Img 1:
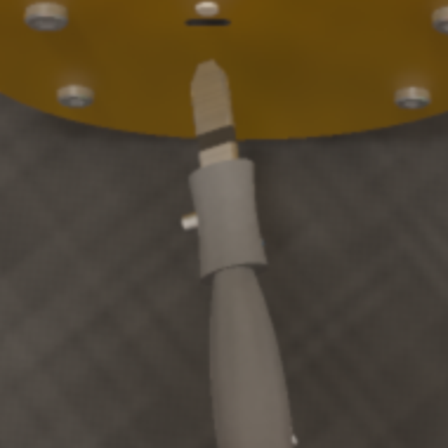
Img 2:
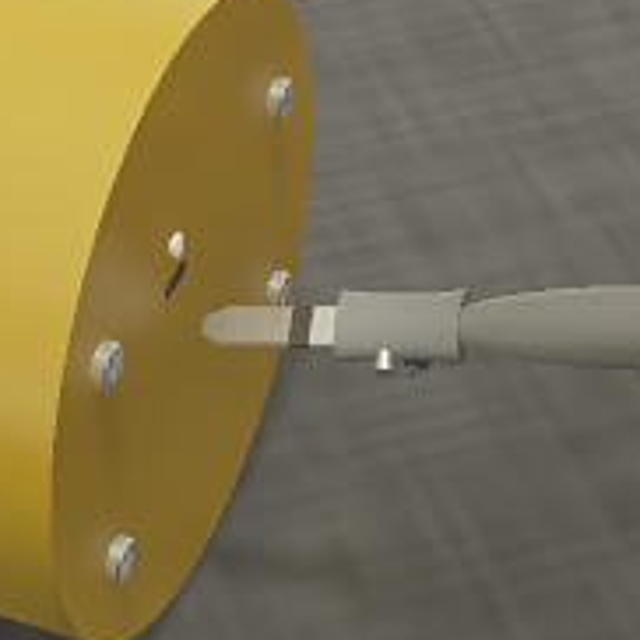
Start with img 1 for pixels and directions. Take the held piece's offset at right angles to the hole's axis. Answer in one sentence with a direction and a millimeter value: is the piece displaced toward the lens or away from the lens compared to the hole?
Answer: It is displaced 4.3 mm away from the lens.
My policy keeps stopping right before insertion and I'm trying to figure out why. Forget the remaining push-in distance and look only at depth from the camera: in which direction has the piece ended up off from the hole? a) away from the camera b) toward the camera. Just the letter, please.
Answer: a
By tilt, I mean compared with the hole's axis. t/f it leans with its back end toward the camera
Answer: true
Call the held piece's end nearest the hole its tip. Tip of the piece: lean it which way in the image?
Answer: Right
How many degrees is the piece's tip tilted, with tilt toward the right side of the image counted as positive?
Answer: -6°
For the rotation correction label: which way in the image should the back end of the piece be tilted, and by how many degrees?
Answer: Left, 6°
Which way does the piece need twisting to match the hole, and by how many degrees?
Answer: Clockwise, 24°
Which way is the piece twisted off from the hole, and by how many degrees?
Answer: Counterclockwise, 24°
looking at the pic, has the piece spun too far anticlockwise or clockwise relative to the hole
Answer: anticlockwise
